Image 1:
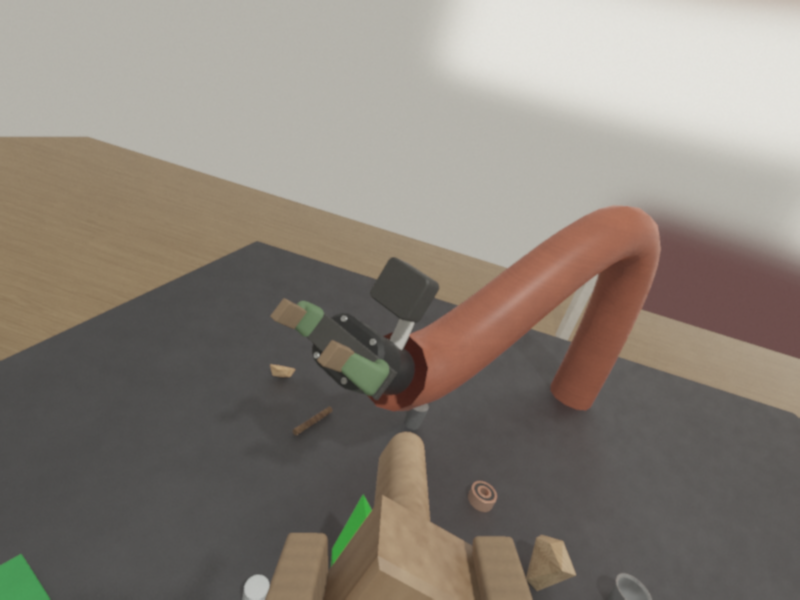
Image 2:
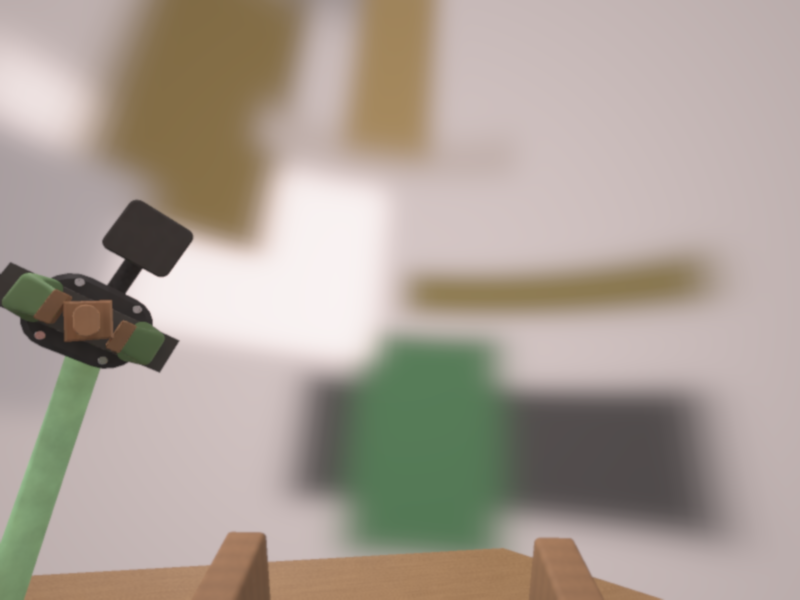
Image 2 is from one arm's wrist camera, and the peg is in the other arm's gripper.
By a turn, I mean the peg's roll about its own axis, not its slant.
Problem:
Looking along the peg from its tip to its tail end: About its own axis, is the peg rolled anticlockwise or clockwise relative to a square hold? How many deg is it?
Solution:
31.8° anticlockwise
